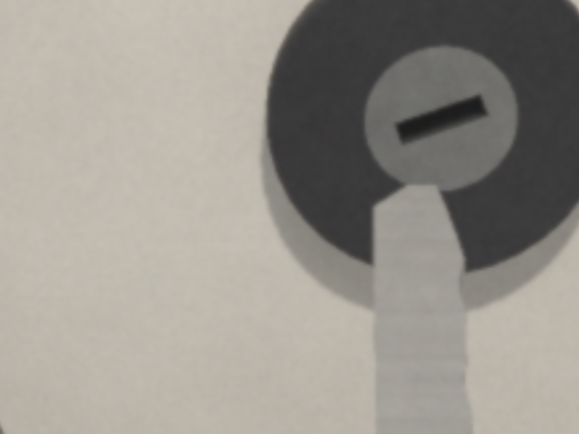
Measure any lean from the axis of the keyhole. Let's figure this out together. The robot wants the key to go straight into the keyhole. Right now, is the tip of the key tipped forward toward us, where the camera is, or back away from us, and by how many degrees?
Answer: Forward toward us, 8 degrees.
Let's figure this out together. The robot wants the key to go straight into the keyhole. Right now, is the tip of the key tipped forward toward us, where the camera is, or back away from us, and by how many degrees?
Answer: Forward toward us, 8 degrees.
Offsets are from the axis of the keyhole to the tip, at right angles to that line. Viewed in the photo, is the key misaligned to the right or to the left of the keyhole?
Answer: Left
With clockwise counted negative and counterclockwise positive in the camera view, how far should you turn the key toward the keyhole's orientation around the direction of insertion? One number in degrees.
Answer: +18°
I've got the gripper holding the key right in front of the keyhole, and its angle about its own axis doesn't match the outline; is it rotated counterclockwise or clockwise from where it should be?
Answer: It's rotated 18° clockwise from where it should be.
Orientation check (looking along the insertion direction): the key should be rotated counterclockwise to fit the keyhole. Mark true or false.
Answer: True
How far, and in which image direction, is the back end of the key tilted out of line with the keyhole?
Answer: 7° to the left
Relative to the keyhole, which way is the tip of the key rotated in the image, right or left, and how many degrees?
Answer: Right, 7 degrees
